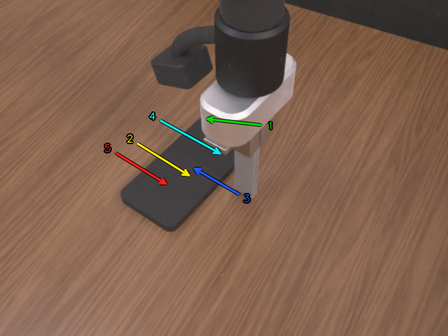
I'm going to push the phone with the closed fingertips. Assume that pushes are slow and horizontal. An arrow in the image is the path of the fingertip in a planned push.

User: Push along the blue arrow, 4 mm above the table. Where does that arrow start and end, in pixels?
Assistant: From (238, 194) to (194, 168)

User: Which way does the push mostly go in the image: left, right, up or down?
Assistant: left

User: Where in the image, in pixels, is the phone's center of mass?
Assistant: (191, 167)

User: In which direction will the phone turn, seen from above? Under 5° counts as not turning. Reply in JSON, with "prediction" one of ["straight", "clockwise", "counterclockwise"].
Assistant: {"prediction": "straight"}
